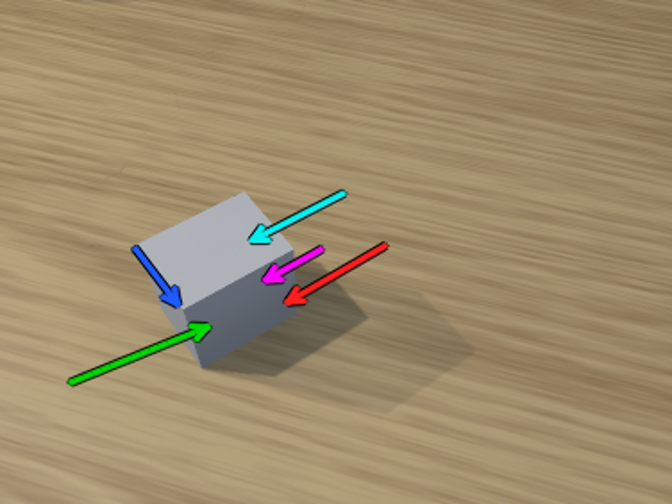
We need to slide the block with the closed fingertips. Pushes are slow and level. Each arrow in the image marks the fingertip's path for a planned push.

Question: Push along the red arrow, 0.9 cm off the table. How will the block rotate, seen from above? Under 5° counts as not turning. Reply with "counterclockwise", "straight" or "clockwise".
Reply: clockwise

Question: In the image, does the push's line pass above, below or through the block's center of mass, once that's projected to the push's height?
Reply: Below it

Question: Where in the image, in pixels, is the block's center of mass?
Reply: (222, 281)

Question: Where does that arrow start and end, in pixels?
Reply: From (385, 245) to (288, 301)
